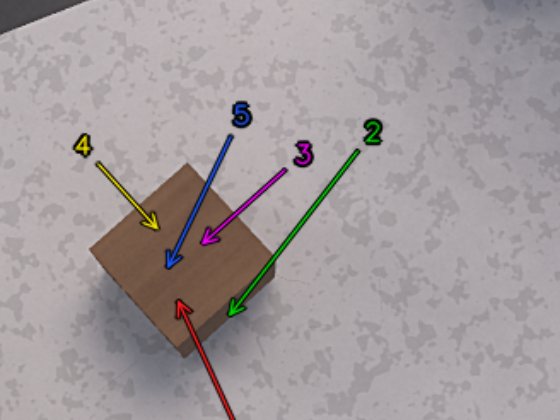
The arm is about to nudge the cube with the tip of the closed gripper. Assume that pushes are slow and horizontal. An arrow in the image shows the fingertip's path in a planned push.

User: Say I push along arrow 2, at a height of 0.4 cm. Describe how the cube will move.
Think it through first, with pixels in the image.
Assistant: The push goes from (357, 151) to (230, 314).
In the image, it goes mostly down.
The center of mass is at (185, 263). Projected to the push's height, it's at (188, 271).
The push's line passes right of the center of mass.
Pushing down, right of the center of mass, turns it clockwise.
Answer: It slides, and turns clockwise by about 35° (seen from above).
